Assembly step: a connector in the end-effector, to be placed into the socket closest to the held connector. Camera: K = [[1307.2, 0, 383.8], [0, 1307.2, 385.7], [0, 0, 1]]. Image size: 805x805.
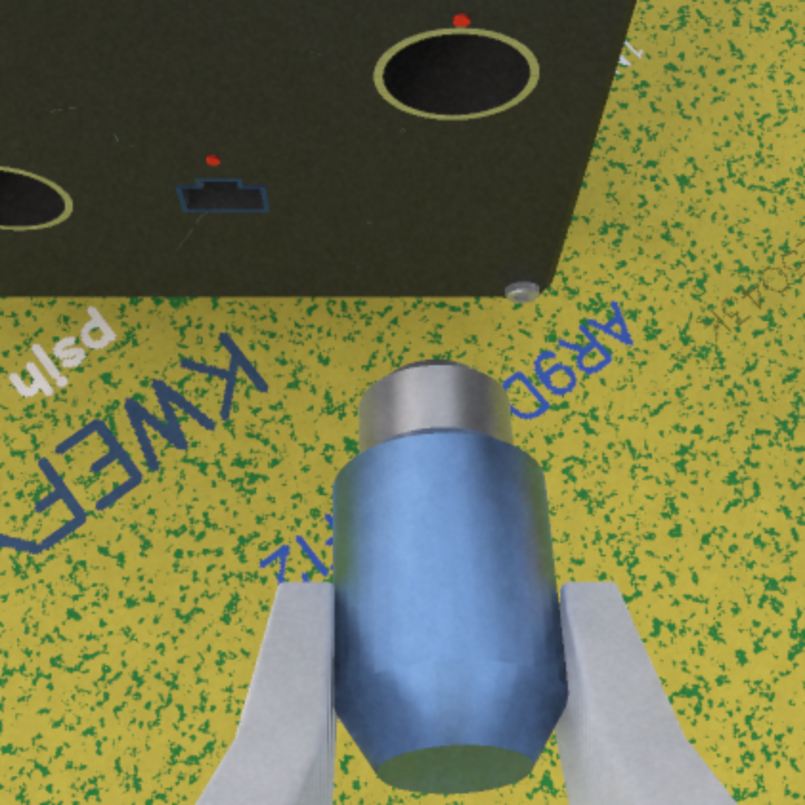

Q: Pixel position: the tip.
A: (432, 389)

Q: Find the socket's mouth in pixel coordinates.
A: (456, 76)

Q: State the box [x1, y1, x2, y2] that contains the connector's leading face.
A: [381, 359, 485, 417]

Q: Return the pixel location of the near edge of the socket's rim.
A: (456, 33)

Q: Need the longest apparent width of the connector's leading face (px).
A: 104

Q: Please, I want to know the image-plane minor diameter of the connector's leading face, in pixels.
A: 58

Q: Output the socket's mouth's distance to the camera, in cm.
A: 17.2 cm

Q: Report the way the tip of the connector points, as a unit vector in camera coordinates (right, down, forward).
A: [-0.03, -0.83, 0.56]

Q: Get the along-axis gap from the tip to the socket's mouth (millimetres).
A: 40.2

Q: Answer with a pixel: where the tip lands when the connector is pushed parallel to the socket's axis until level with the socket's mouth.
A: (429, 103)

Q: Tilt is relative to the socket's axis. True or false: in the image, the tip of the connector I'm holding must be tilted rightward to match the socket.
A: True

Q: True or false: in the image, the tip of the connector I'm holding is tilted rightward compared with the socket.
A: False

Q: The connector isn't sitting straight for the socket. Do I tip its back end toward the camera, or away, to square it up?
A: Away

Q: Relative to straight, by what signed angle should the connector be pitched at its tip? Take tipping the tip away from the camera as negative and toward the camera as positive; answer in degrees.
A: +14.5°

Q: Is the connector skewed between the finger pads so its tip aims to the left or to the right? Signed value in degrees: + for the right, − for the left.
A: -1.6

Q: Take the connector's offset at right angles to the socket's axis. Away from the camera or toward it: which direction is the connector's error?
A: Away from the camera.

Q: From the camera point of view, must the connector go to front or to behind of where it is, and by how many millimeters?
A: To front, 6.3 mm
